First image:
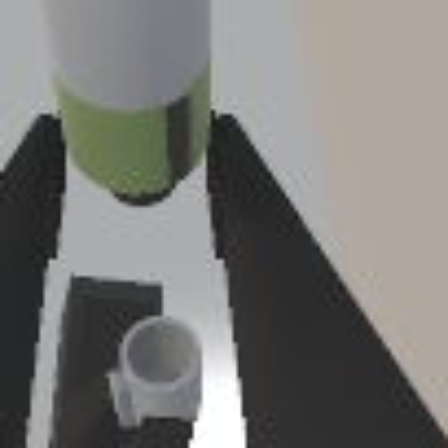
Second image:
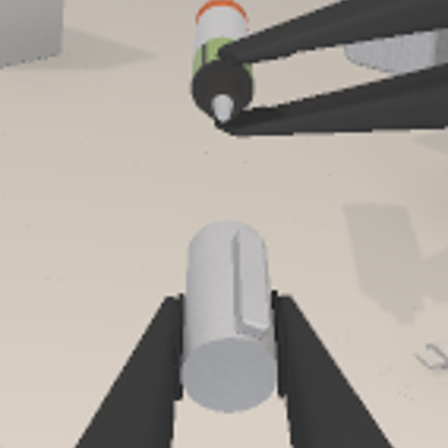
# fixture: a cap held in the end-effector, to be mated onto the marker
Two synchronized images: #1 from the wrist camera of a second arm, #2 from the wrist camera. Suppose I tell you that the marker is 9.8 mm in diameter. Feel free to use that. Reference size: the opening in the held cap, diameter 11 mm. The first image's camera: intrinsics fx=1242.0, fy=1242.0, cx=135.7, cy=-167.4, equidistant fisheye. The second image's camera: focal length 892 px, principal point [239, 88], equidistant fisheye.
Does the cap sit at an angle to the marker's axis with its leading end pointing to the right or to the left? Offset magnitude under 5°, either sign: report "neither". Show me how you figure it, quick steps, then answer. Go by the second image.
Leading end at [227, 253]
30 mm back along its center line: [229, 363]
If it were straight, that would be at [229, 363]
The difference has a component of 0.2 px to the left
At about 7.21 px/mm, that's 0.2 / 7.21 = 0.0 mm
Its back end leans asin(0.0 / 30) = 0° that way
Answer: neither
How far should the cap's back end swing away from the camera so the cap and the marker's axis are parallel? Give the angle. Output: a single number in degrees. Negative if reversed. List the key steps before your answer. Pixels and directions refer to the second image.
If it were straight, the cap would be seen about 31° from end-on
It's seen about 31° from end-on
Its back end leans 31 - 31 = 0°
Answer: 0
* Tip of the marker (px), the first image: [143, 196]
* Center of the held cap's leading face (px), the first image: [160, 352]
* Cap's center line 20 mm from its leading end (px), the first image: [163, 386]
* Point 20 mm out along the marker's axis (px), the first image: [149, 258]
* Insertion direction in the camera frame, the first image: [-0.05, -0.67, -0.74]
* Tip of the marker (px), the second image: [223, 115]
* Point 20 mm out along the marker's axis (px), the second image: [223, 151]
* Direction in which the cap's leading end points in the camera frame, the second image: [-0.02, -0.35, 0.94]
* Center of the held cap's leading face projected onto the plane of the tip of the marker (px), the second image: [224, 116]
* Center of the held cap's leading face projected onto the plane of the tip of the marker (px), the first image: [146, 198]
